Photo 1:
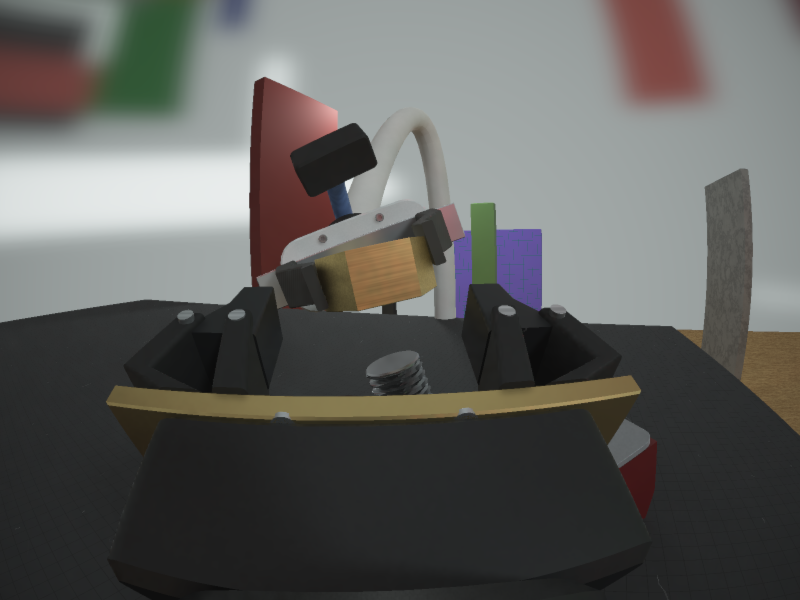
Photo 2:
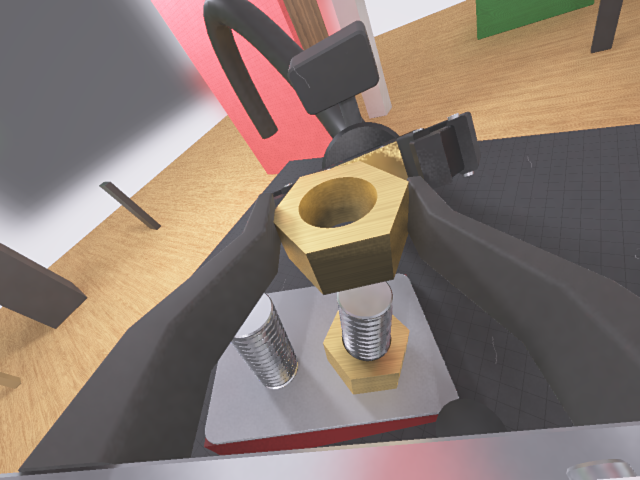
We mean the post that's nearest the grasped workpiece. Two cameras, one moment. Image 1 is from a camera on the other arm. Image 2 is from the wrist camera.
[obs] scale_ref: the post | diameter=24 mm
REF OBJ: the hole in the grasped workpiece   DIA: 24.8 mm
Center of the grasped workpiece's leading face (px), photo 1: (382, 299)
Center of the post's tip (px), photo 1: (391, 362)
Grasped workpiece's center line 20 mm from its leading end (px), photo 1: (371, 248)
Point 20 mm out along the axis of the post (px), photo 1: (375, 316)
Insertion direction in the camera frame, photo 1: [0.31, 0.94, 0.17]
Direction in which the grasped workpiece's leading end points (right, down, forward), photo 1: [0.21, 0.97, 0.12]
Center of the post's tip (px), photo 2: (364, 293)
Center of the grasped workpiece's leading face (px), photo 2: (348, 244)
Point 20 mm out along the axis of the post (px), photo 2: (363, 260)
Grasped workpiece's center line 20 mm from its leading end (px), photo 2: (336, 201)
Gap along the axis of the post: 26.1 mm
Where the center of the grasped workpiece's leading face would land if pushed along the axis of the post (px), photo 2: (352, 288)
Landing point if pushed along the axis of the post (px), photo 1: (403, 360)
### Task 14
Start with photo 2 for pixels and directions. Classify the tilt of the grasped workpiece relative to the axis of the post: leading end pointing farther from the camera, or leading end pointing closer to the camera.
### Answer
Farther
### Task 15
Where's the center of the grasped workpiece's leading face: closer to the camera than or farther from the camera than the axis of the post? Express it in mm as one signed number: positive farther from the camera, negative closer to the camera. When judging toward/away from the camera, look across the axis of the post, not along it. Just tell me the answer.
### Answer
2.7
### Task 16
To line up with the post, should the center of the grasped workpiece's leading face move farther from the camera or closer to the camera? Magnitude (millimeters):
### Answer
Closer, 2.7 mm
